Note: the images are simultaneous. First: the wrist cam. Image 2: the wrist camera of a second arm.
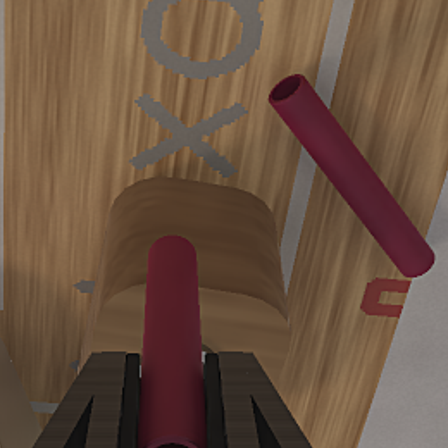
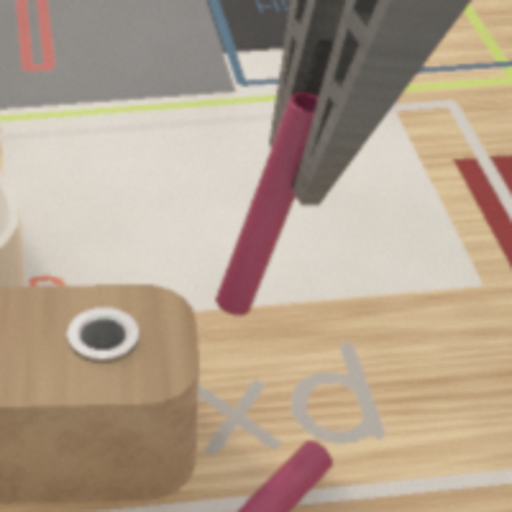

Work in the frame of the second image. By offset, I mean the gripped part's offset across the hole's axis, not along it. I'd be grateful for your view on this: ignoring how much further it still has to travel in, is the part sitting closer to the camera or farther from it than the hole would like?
farther
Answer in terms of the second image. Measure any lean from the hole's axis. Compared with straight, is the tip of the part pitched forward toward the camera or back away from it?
The tip is pitched forward toward the camera.
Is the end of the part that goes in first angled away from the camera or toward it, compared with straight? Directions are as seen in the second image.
toward
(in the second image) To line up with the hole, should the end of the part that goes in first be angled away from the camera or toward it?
away
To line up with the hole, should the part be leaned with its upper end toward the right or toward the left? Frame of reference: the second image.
Its upper end should be leaned toward the left.
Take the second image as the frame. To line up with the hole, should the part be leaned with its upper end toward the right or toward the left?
Its upper end should be leaned toward the left.
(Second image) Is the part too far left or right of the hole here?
right
